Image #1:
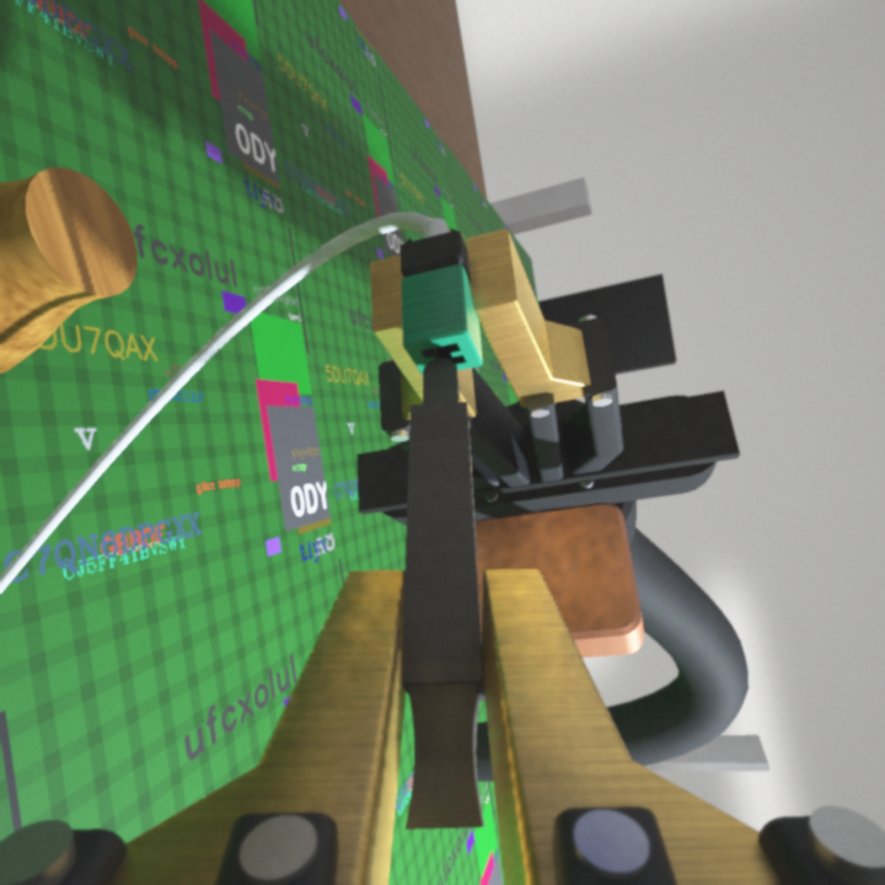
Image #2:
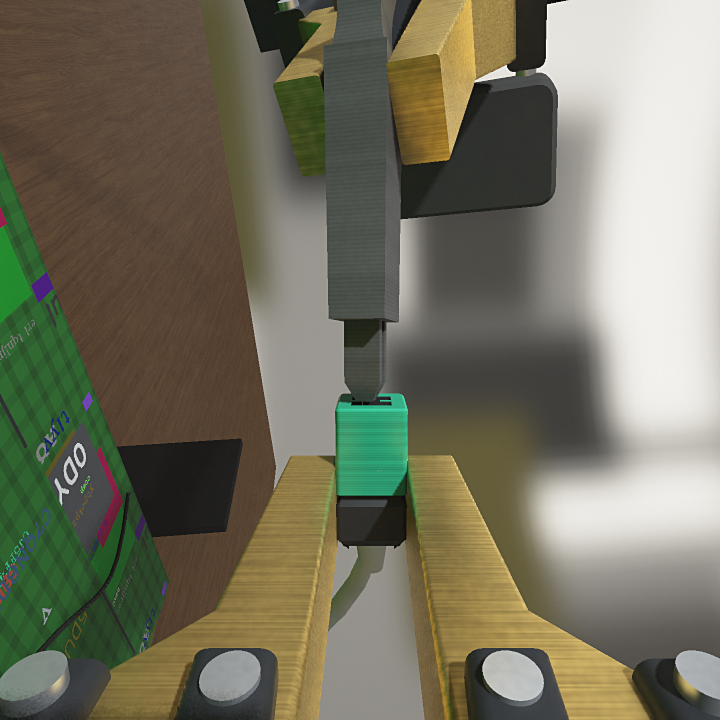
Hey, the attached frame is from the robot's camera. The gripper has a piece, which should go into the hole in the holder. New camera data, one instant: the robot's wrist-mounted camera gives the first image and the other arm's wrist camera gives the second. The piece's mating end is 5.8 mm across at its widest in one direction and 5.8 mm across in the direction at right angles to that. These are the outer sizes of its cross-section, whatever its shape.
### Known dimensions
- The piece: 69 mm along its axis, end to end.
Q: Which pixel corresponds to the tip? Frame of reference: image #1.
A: (441, 363)
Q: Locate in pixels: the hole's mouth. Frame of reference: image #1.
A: (443, 356)
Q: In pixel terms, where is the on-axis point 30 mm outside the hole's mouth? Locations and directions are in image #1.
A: (453, 522)
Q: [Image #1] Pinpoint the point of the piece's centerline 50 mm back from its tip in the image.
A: (445, 658)
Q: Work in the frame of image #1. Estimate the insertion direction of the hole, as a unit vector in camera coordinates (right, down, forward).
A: [-0.06, -0.90, 0.43]
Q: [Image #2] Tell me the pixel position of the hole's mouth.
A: (371, 400)
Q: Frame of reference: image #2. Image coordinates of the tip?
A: (365, 400)
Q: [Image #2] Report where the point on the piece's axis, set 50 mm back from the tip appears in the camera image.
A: (365, 94)
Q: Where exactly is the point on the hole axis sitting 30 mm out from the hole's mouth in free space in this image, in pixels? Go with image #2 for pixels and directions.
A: (371, 216)
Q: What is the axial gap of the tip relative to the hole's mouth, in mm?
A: 0 mm
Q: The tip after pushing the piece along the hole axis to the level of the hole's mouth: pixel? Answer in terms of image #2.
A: (365, 402)
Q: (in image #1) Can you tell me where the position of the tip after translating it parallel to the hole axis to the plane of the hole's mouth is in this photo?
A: (441, 361)
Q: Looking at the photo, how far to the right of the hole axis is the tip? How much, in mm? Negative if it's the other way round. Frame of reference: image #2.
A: -1
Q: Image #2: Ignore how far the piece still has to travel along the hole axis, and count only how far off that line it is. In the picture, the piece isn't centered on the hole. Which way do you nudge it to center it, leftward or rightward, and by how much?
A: Rightward, 1 mm
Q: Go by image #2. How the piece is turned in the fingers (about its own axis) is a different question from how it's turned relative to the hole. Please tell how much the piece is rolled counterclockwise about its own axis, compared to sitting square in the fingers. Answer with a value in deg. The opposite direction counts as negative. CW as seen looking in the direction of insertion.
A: 4
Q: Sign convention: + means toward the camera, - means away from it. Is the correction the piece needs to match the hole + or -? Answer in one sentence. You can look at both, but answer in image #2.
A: The correction is -.
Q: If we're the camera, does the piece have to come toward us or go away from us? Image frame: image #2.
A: away from us
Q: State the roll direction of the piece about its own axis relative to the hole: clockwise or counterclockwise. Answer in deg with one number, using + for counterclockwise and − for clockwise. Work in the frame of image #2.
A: -13
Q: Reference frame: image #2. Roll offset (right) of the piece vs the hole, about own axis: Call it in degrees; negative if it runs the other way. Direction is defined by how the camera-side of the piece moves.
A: -13
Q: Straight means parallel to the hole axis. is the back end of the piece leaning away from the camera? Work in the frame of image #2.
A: yes
